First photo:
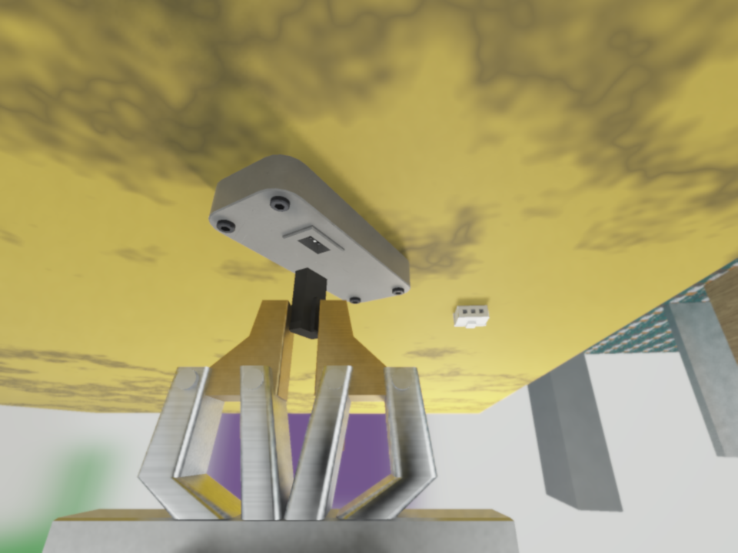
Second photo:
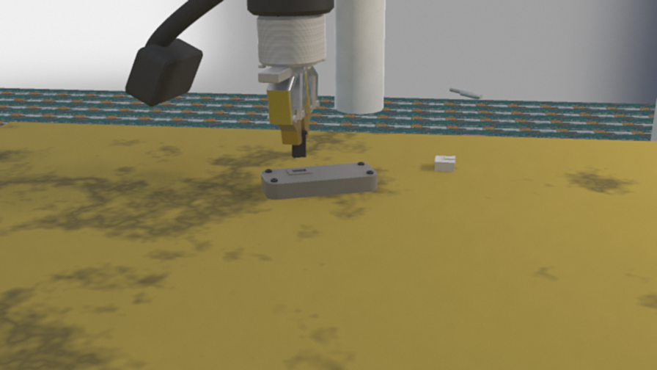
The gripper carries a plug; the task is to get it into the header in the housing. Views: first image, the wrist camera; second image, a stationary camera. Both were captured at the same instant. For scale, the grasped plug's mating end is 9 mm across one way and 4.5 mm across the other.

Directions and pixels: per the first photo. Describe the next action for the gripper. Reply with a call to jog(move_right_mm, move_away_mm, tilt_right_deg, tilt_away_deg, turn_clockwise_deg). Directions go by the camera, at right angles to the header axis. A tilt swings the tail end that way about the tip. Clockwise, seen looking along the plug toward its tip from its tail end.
jog(0.0, 0.0, 0, 0, 0)

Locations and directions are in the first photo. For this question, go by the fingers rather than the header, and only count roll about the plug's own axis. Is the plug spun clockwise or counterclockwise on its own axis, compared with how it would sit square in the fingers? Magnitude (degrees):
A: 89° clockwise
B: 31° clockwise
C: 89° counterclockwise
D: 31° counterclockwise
D
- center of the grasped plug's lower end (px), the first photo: [311, 274]
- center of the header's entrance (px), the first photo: [314, 245]
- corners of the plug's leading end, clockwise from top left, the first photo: [295, 270], [307, 266], [327, 278], [315, 281]
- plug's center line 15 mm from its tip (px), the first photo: [307, 323]
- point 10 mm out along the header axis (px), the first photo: [311, 275]
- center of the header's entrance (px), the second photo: [299, 170]
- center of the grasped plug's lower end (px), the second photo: [299, 156]
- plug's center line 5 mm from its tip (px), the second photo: [298, 149]
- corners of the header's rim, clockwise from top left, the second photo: [291, 170], [305, 168], [307, 171], [293, 172]
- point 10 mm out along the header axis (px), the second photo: [299, 156]
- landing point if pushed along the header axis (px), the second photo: [299, 170]
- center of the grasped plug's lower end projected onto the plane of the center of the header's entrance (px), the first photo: [314, 245]

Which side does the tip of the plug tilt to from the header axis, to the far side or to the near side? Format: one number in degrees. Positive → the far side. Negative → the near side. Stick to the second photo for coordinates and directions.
0

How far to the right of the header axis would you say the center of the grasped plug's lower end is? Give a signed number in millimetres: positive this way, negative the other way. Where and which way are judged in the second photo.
0
